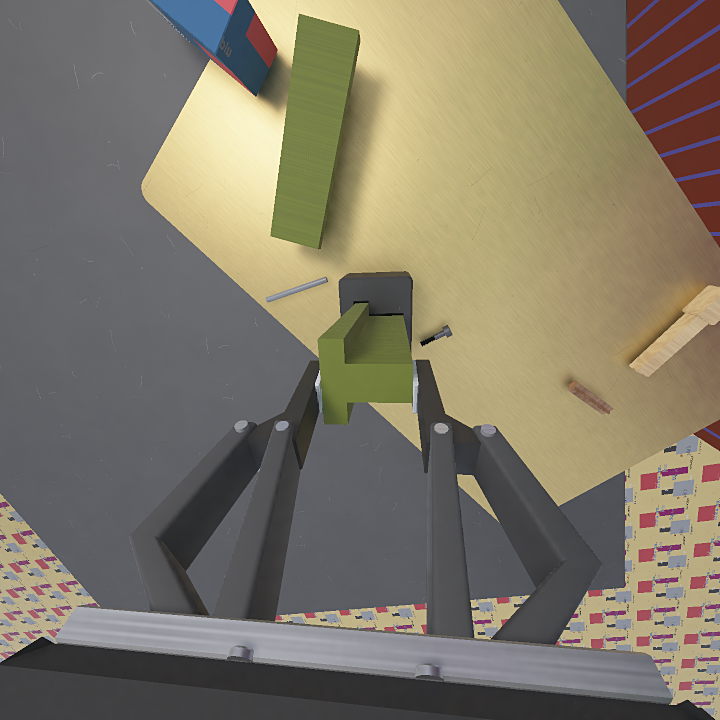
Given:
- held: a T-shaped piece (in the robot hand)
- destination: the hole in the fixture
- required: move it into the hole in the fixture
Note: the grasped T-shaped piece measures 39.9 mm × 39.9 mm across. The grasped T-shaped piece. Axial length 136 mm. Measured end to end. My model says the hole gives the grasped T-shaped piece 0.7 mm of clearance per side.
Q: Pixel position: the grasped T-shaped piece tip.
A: [379, 326]
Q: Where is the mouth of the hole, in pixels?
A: [378, 325]
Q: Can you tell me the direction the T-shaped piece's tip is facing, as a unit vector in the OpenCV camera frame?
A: [0.10, -0.29, 0.95]
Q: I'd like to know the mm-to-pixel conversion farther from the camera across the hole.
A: 1.1
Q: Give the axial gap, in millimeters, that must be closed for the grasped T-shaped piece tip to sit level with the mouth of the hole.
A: Unclear at this size: roughly 0 to 14 mm. A closer look would help.
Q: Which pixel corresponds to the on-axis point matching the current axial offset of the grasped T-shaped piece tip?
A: [378, 325]
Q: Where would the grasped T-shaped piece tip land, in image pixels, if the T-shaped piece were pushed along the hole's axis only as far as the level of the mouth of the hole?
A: [379, 325]
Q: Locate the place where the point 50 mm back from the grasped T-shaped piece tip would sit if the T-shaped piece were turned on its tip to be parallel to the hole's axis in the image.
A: [377, 345]
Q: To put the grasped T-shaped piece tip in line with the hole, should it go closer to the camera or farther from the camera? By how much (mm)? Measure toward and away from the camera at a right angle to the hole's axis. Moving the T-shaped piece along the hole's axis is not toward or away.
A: closer, 0.5 mm
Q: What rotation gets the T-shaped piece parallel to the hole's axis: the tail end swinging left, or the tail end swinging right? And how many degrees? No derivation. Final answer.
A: right, 1.1°
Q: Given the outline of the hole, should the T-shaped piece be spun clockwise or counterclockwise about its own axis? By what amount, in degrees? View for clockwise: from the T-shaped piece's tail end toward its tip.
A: 0.0°
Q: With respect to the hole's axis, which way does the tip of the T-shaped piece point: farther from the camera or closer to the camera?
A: farther
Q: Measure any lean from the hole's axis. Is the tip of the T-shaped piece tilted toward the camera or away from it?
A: away
